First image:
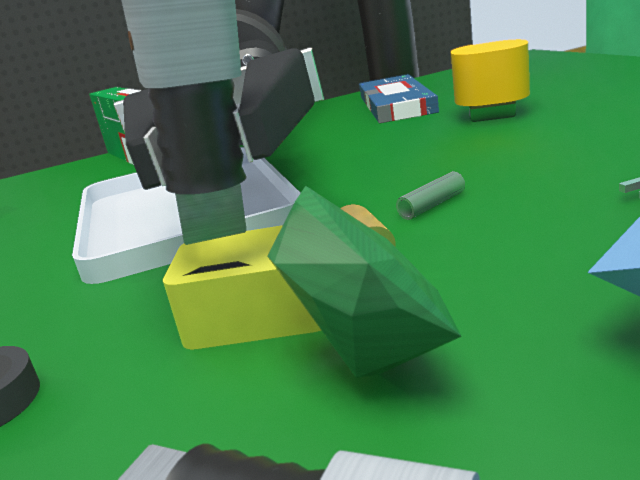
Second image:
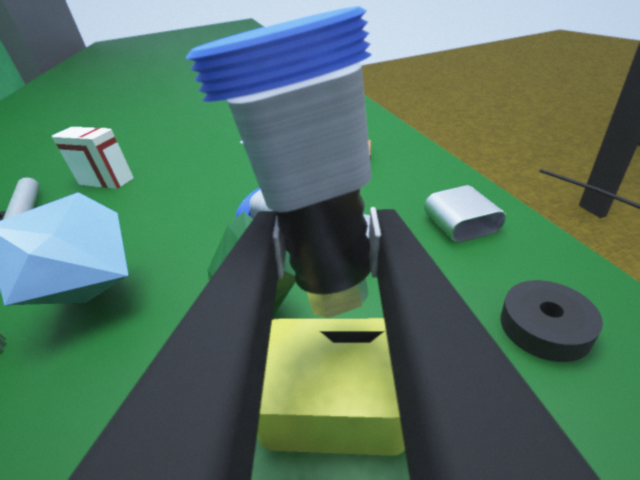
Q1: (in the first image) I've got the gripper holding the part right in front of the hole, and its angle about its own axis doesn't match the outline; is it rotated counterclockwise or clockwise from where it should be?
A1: It's rotated 21° counterclockwise from where it should be.
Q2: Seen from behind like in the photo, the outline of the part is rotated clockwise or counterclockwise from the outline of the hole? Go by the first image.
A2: counterclockwise
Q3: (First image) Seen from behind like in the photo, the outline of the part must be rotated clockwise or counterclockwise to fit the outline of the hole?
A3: clockwise
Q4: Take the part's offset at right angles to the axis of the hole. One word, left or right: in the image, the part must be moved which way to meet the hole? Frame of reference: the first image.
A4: left
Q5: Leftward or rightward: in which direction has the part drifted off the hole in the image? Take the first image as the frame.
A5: Rightward
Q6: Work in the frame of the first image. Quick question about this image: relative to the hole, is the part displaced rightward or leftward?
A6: It's displaced rightward.
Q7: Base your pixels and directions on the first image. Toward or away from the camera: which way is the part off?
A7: Toward the camera
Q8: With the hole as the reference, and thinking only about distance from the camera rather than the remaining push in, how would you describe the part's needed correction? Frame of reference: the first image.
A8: Further from the camera
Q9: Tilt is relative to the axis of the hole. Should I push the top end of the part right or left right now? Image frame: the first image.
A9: Left
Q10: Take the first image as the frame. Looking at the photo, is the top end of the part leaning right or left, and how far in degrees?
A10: Right, 5°
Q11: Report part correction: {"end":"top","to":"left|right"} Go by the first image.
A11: {"end":"top","to":"left"}
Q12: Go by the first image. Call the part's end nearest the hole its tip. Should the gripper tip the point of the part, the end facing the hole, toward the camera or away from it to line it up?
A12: Toward the camera
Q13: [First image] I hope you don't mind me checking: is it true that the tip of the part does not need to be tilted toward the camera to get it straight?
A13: No
